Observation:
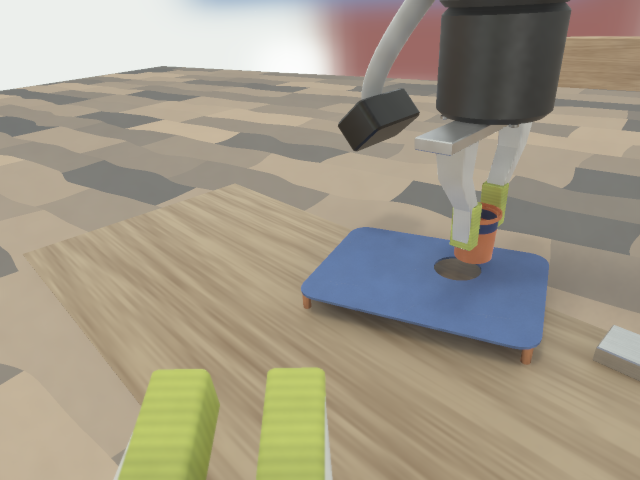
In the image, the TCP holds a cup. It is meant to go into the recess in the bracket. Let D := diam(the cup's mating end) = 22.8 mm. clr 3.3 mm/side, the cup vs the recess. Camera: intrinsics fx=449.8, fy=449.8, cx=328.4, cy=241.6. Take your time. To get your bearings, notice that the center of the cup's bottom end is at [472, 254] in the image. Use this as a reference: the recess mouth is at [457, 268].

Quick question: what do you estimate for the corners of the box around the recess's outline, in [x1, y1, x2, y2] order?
[433, 256, 481, 280]
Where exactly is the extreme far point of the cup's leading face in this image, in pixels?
[473, 246]
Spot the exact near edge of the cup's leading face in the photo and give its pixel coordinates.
[471, 263]
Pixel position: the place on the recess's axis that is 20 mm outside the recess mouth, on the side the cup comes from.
[460, 240]
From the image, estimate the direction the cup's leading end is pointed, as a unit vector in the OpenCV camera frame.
[0.05, 0.88, 0.47]
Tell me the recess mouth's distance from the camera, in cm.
29.7 cm
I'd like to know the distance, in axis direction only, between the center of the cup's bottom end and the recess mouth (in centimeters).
0.69 cm
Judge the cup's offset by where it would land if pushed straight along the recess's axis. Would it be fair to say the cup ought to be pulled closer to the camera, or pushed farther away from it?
pulled
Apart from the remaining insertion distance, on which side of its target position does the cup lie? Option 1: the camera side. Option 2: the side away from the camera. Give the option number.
2
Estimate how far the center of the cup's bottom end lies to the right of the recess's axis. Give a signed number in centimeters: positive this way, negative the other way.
0.83
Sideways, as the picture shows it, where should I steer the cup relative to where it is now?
Further left
